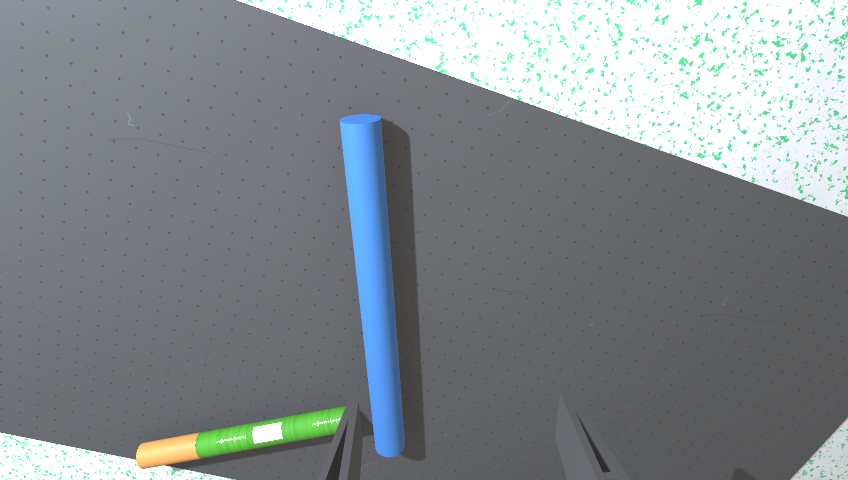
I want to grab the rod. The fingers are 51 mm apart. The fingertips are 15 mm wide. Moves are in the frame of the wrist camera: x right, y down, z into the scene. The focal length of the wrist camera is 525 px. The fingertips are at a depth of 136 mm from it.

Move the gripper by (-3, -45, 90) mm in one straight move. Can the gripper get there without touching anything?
Yes.

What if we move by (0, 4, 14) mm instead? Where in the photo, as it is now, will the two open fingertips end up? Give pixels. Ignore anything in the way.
(366, 420) and (544, 414)

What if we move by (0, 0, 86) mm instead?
(385, 351) and (505, 347)

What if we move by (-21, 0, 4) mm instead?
(285, 416) and (476, 410)

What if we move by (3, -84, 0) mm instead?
(371, 95) and (567, 90)

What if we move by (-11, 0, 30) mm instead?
(338, 389) and (499, 383)

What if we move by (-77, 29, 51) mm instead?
(163, 453) and (306, 447)

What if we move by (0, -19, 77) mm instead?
(383, 308) and (509, 304)
